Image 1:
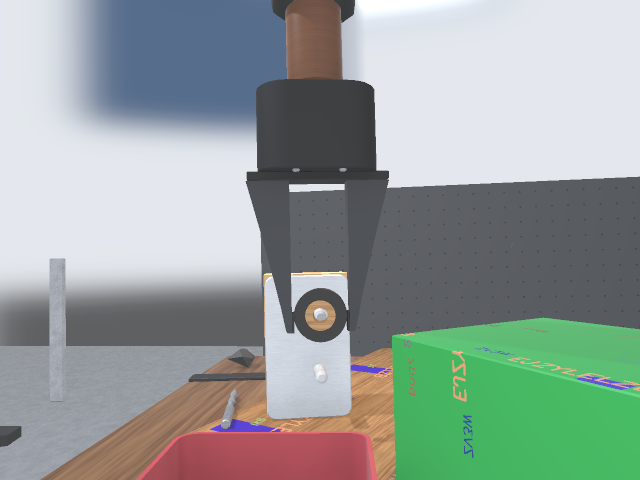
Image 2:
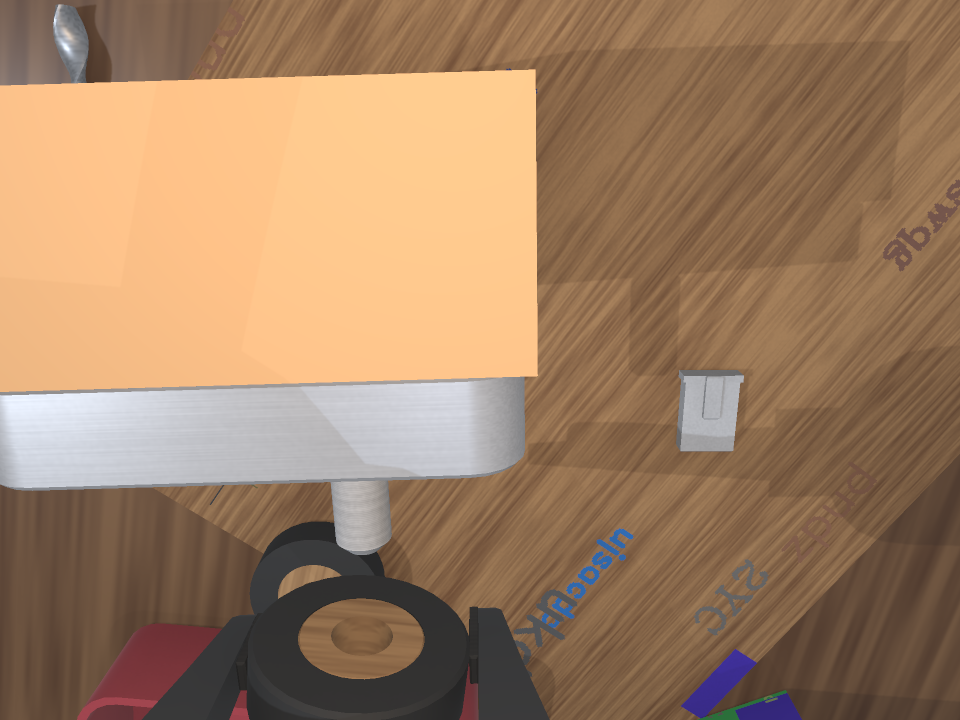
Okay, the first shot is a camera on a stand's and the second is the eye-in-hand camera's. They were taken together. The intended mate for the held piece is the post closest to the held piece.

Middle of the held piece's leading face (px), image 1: (321, 313)
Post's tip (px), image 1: (320, 317)
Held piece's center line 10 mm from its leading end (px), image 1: (320, 315)
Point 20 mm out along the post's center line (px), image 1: (323, 320)
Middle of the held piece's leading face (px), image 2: (362, 635)
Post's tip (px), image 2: (364, 546)
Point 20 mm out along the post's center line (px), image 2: (372, 641)
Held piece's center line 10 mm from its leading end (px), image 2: (358, 681)
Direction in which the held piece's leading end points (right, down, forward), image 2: [0.11, -0.95, -0.30]
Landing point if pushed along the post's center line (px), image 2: (355, 560)
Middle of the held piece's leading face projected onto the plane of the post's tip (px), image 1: (319, 311)
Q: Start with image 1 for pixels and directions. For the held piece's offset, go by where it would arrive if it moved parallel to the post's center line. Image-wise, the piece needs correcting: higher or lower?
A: Lower
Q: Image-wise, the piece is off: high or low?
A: High
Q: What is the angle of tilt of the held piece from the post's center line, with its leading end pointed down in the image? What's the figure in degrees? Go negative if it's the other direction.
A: -1
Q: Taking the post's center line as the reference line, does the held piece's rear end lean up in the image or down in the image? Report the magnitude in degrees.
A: Down, 1°
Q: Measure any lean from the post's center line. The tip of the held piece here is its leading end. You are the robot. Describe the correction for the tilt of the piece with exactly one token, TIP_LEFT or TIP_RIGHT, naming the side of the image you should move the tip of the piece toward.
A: TIP_LEFT
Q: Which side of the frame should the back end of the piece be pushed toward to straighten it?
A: Right
